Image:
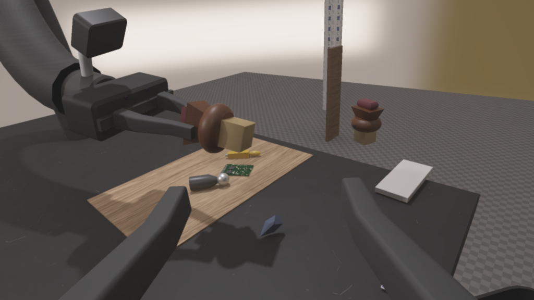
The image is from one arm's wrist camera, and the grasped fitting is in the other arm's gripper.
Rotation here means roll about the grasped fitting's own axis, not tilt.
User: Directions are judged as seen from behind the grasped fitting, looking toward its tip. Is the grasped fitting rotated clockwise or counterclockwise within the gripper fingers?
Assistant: Counterclockwise
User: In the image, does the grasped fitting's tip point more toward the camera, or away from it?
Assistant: Toward
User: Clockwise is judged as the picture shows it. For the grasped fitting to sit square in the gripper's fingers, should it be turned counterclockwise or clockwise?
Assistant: Counterclockwise
